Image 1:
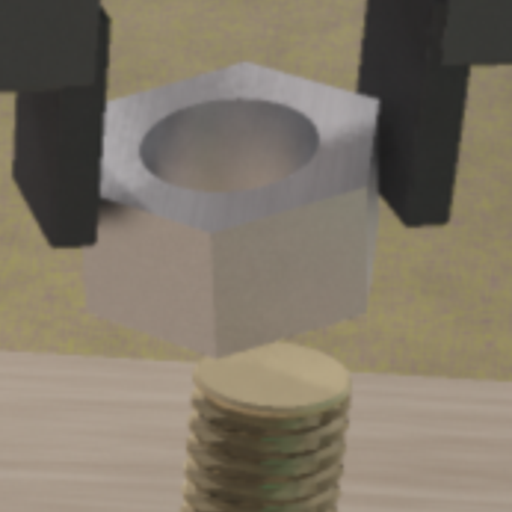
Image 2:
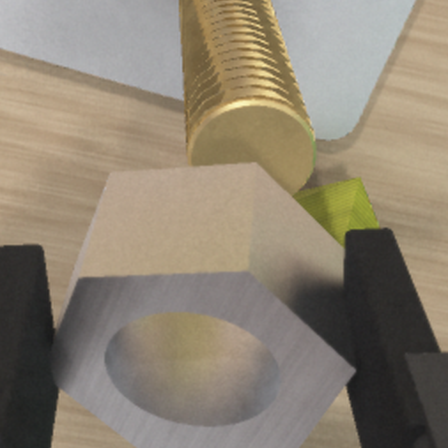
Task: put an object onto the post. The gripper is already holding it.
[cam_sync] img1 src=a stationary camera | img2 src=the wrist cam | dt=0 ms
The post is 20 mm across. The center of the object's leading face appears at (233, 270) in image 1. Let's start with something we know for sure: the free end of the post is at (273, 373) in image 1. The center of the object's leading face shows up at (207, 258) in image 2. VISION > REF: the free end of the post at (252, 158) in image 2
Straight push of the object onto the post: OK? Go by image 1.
Not yet. Swing the object's tail end 6 degrees right and 10 degrees farther from the camera, pivoting on its leading end. Move the object 6 mm right and 7 mm farther from the camera. Then guide it straight on.
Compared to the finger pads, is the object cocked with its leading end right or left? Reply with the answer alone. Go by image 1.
Right
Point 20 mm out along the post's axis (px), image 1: (289, 220)
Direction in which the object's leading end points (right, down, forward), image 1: [0.15, 0.73, 0.66]
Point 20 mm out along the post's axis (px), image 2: (268, 247)
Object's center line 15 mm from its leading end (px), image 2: (193, 357)
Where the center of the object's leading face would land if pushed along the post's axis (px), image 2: (201, 186)
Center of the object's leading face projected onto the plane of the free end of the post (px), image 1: (222, 393)
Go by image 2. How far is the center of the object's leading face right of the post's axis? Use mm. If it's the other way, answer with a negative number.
-8
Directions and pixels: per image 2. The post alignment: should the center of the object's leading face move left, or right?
Right
